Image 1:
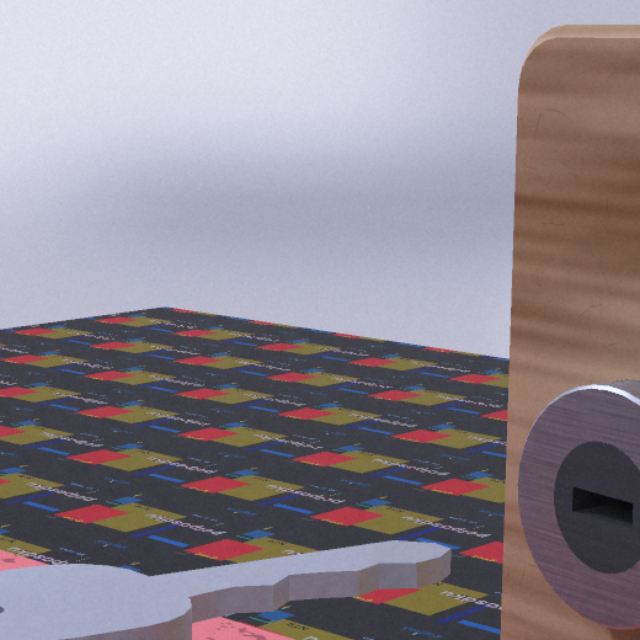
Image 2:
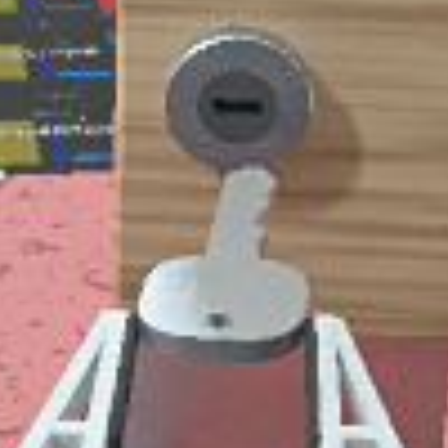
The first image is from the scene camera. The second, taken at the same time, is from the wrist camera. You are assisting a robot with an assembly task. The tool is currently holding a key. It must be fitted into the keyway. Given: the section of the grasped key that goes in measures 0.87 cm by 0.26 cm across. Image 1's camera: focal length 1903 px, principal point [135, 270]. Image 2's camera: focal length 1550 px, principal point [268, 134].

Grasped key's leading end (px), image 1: [442, 558]
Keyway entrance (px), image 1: [602, 507]
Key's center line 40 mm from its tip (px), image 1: [91, 612]
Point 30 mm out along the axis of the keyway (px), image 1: [393, 545]
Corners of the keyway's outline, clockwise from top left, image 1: [573, 486], [633, 503], [632, 528], [572, 511]
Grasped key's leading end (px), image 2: [254, 175]
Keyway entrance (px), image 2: [238, 107]
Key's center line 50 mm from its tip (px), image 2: [219, 328]
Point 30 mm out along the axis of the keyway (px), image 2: [233, 177]
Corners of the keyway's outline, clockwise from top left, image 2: [213, 99], [263, 101], [262, 115], [213, 113]
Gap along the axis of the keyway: 26 mm
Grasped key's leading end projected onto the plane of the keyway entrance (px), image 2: [256, 113]
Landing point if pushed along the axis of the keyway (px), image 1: [624, 523]
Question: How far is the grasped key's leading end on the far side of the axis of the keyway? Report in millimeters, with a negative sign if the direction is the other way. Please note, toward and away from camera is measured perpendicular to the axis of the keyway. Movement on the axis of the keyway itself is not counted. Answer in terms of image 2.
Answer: 1
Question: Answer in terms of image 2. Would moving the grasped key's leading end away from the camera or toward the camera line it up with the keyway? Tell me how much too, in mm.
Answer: Toward, 1 mm
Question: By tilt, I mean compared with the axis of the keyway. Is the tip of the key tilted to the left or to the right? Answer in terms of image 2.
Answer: The tip is tilted to the right.
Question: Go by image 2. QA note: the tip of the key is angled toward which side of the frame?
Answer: Right
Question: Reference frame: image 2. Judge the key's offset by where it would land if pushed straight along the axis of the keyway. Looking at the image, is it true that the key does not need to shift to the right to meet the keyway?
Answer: Yes
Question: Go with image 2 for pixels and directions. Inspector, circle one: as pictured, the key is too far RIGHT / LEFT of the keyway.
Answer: Right
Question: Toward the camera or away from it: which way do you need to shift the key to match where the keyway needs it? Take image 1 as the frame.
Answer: Away
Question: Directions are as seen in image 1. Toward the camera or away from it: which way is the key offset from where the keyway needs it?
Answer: Toward
